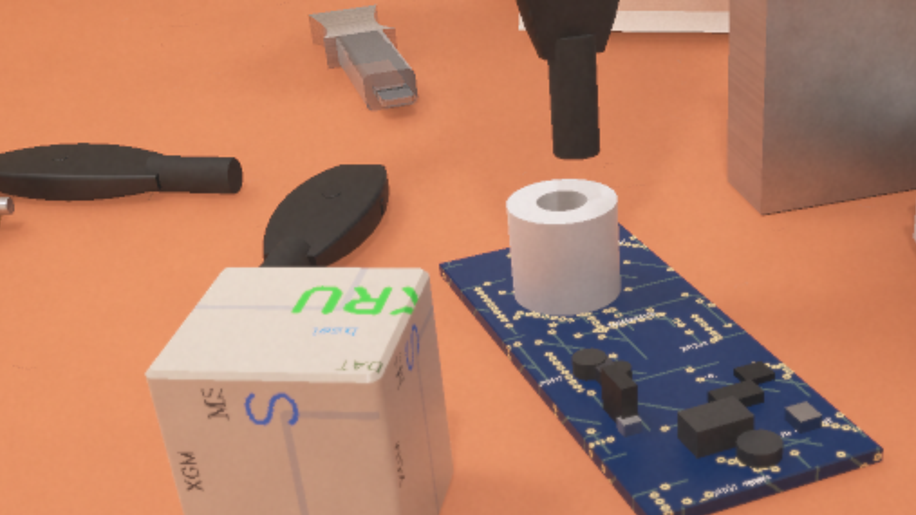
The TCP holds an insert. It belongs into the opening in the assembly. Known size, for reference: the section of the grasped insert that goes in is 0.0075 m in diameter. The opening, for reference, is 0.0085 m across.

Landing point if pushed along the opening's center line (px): x=579, y=206

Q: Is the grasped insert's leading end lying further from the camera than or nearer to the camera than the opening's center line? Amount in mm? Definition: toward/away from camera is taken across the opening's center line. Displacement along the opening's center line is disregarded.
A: Nearer, 3 mm
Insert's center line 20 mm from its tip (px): x=570, y=22
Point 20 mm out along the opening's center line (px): x=554, y=79
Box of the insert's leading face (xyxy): [553, 147, 600, 160]
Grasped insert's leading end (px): x=576, y=153
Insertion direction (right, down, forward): [0.06, 0.82, 0.57]
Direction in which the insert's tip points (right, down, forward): [0.06, 0.87, 0.49]

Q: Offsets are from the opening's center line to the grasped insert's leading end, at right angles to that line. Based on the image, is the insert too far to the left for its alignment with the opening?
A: No

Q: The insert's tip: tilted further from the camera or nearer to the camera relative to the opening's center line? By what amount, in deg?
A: Nearer, 6°

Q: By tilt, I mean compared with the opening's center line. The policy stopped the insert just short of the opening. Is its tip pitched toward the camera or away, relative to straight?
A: Its tip is pitched toward the camera.
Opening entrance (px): x=561, y=200
